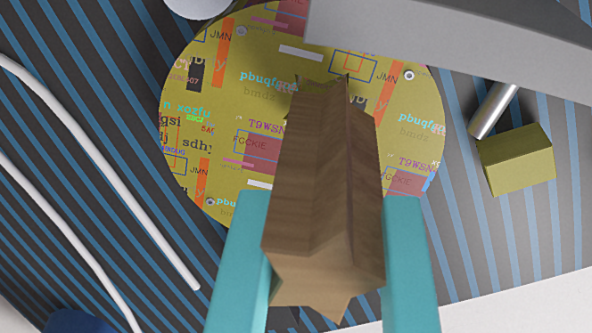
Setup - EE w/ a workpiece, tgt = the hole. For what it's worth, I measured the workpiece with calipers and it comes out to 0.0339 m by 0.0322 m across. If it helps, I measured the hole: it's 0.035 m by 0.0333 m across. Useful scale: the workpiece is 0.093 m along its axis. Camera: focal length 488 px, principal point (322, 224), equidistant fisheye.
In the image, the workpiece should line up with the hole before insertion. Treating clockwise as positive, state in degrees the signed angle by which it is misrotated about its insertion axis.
-14°
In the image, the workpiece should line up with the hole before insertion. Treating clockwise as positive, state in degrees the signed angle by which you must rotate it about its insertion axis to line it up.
+14°
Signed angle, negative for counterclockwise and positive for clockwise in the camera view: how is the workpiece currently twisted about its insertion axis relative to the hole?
-14°
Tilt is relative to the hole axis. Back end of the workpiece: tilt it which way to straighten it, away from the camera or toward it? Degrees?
Away from the camera, 2°
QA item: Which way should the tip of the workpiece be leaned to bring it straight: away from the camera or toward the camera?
The tip should be leaned 2° toward the camera.
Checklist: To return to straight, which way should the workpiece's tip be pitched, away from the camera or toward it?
The tip should be pitched 2° toward the camera.
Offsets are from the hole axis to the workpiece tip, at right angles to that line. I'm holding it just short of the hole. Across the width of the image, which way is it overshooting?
To the right.
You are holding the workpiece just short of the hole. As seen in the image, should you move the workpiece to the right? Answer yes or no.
No
